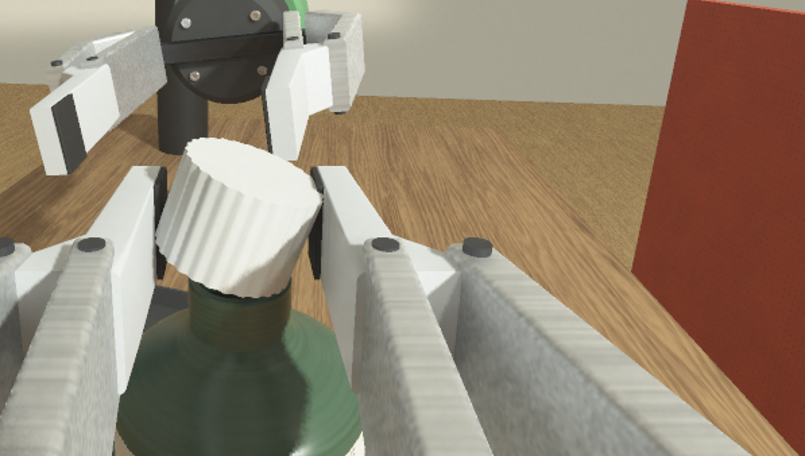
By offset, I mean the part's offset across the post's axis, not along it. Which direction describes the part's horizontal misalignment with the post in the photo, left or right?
Left
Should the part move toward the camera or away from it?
away
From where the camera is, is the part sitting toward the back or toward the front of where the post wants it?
front
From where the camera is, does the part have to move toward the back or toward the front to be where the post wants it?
back
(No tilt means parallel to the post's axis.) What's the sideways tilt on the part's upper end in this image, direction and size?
Right, 20°
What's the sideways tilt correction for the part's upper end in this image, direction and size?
Left, 20°
